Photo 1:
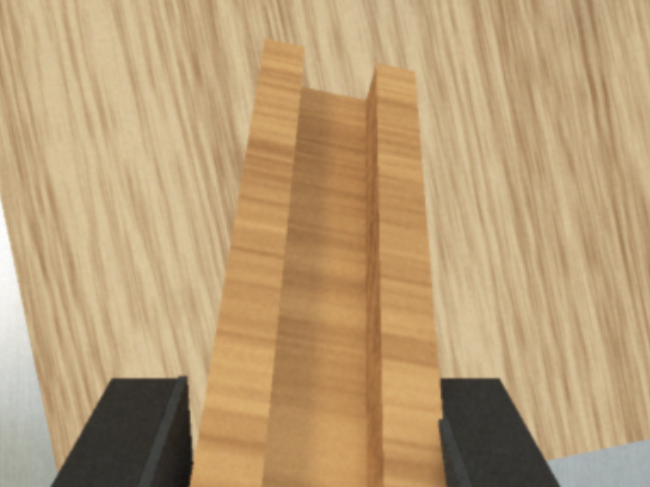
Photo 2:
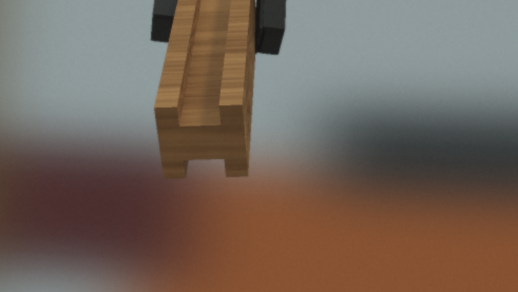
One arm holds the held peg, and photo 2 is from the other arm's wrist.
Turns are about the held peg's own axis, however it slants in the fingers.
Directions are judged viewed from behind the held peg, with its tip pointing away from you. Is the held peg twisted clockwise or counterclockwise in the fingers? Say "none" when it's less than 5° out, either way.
Clockwise
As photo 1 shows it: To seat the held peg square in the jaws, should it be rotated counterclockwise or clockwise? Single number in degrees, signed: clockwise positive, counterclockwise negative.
-12
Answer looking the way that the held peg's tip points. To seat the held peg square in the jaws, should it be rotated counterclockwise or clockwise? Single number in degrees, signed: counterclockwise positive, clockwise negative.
12
